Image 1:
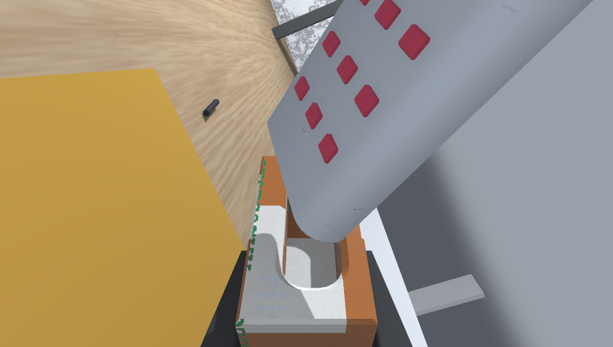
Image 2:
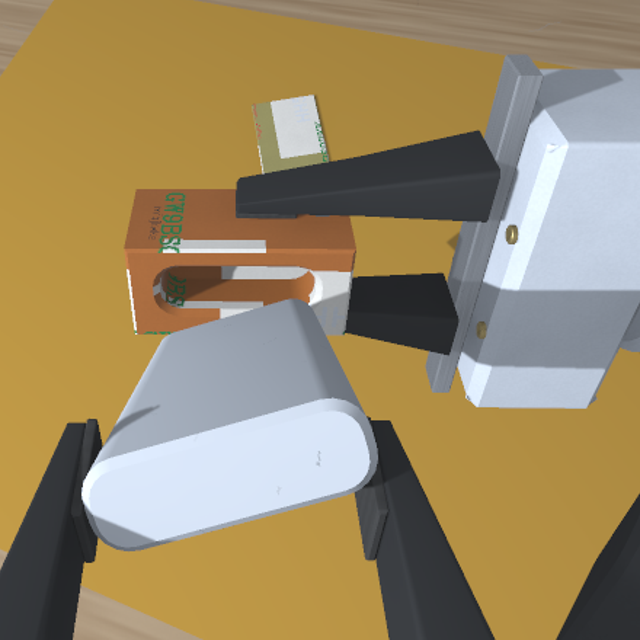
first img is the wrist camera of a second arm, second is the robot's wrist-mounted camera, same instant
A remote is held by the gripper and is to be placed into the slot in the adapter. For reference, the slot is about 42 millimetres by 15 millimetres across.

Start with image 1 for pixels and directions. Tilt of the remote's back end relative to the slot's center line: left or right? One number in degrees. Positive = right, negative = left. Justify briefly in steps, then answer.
Tip at (300, 175)
30 mm back along its center line: (376, 78)
If it were straight, that would be at (298, 57)
The difference has a component of 79.5 px right
At about 5.01 px/mm, that's 79.5 / 5.01 = 15.9 mm
Its back end leans asin(15.9 / 30) = 32° that way, so its tip points left
So: 32
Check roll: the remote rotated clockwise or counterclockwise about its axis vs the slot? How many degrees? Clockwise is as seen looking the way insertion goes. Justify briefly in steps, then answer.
Across its tip, its midline runs from (280, 170) to (318, 179)
Matched to the slot, that would run from (280, 165) to (319, 184)
So it's rolled about 17° counterclockwise
So: Counterclockwise, 17°
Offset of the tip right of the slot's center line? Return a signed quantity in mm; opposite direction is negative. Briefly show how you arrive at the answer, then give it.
Tip at (300, 175), slot at (311, 217)
Gap along the axis ≈ 15.7 mm
Pushed straight in, it lands at (300, 218)
Its miss has a component of 10.6 px left
Scale that way ≈ 3.58 px/mm
Offset = 10.6 / 3.58 = 3.0 mm
So: -3.0
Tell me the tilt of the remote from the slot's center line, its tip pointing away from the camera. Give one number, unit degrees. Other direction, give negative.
-1
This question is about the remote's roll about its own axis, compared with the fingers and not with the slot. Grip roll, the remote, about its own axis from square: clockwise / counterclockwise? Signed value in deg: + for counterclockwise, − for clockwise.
16
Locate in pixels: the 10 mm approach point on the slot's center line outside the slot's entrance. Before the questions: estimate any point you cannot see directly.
(311, 191)
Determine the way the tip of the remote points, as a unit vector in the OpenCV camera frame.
[-0.53, 0.66, 0.53]
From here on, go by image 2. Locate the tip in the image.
(237, 341)
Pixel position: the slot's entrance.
(237, 292)
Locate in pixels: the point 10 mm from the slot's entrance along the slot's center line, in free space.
(237, 317)
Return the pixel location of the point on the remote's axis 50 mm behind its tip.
(233, 402)
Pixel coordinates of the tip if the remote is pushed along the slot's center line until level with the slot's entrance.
(238, 300)
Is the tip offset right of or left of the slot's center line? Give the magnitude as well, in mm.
Right, 0.2 mm
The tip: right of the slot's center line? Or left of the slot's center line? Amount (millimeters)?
Right, 0.2 mm
